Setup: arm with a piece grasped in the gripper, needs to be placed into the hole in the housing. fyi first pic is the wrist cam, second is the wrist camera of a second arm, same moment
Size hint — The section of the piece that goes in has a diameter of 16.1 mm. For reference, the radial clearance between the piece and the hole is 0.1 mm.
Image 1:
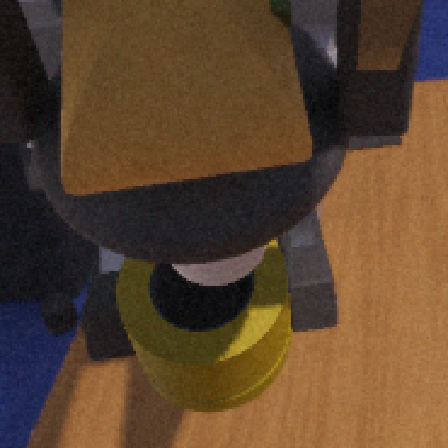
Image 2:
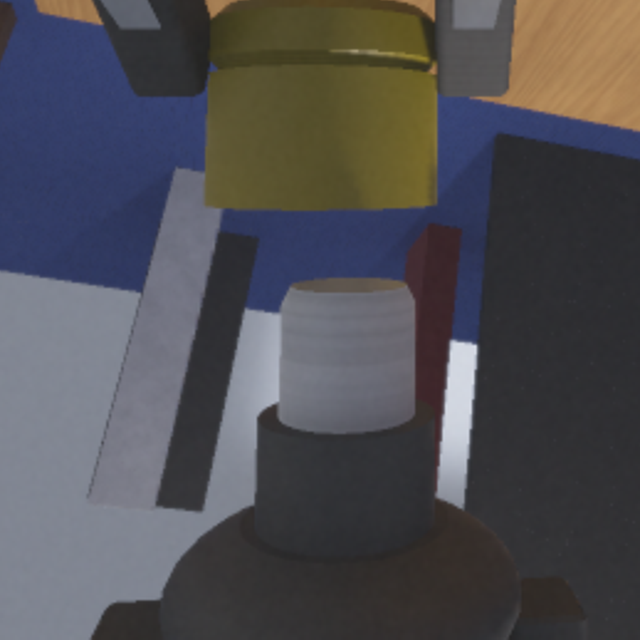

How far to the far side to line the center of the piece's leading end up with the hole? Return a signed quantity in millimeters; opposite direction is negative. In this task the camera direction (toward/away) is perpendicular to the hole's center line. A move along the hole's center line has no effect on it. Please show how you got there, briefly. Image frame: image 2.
Image 2: leading end at (349, 284), hole at (321, 204)
Image 1: leading end at (218, 245), hole at (202, 281)
Let g be the gap along the axis, d the offset away from image 2's camera, and s the offset to the right in image 2
s ≈ 3.5 mm
In image 2 it looks 9.6 mm out along the axis: 1.0 g - 0.05 d = 9.6
In image 1 it looks 4.8 mm out along the axis: 0.46 g - 0.86 d - 0.23 s = 4.8
Solving: g = 9.5 mm, d = -1.4 mm
Answer: 1.4
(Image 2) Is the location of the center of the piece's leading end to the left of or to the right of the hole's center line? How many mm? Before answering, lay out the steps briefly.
Leading end at (349, 284), hole at (321, 204)
Gap along the axis ≈ 9.5 mm
Pushed straight in, it lands at (350, 204)
Its miss has a component of 28.3 px right
Scale that way ≈ 8.19 px/mm
Offset = 28.3 / 8.19 = 3.5 mm
Answer: 3.5 mm right
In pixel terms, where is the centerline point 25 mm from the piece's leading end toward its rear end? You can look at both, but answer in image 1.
(201, 157)
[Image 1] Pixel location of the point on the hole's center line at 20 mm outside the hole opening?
(187, 220)
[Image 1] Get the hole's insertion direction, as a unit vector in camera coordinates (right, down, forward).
[-0.01, 0.62, 0.79]
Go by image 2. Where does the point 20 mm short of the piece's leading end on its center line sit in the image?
(346, 460)
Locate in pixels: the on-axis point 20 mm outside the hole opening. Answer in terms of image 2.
(318, 373)
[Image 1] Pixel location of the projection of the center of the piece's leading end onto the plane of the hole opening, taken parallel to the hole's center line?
(223, 273)
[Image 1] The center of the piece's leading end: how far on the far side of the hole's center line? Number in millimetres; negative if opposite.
0.6
